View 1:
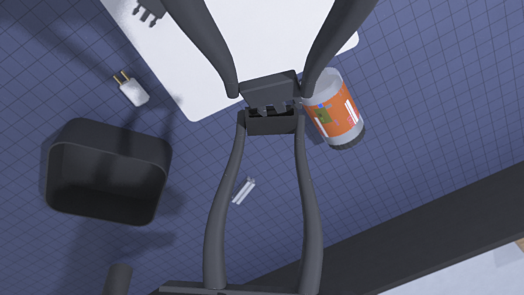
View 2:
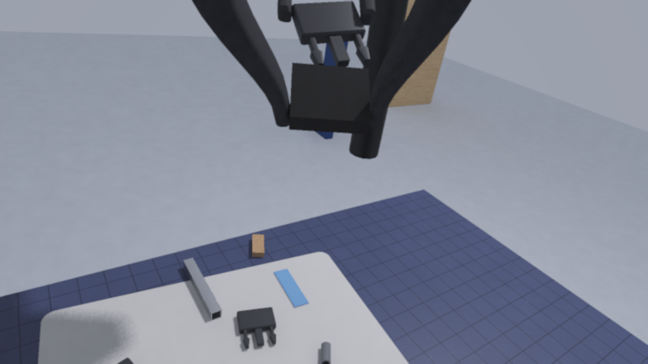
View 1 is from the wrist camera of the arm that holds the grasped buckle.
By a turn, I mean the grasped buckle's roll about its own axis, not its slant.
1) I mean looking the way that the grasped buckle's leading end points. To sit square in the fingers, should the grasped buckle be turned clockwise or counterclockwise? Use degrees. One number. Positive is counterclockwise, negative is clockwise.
-6.3
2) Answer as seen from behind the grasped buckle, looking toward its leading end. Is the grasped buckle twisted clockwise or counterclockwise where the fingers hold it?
counterclockwise
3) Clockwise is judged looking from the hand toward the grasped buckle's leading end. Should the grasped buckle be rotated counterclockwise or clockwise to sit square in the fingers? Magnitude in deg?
clockwise, 6.3°
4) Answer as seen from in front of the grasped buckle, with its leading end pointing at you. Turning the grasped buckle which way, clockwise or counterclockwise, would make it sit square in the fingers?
counterclockwise
